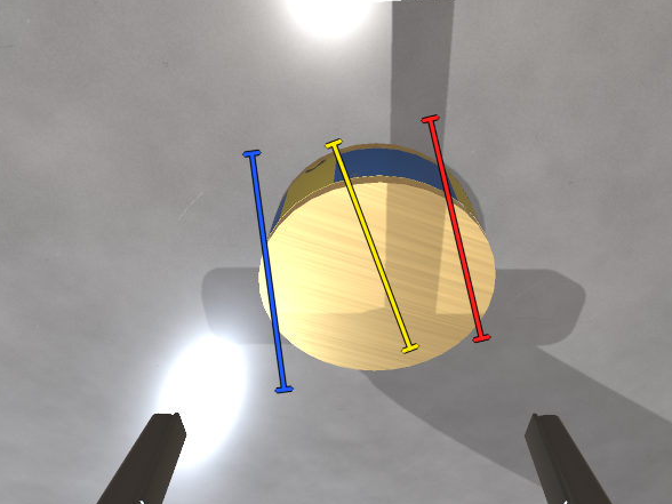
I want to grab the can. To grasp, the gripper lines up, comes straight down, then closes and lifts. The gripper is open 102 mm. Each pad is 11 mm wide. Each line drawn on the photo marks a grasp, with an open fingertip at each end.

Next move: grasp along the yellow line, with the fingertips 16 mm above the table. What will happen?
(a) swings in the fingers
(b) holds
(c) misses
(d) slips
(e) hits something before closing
b
